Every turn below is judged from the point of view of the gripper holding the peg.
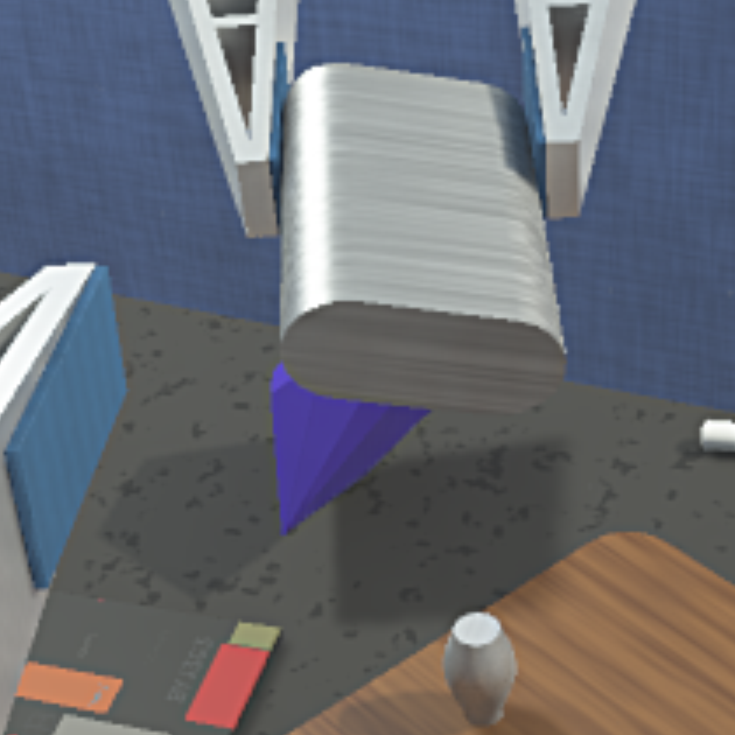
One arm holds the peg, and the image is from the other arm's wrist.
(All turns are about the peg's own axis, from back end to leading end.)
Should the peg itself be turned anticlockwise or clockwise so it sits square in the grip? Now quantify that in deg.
clockwise, 15°

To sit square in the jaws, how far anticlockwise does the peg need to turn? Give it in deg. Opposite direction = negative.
-15
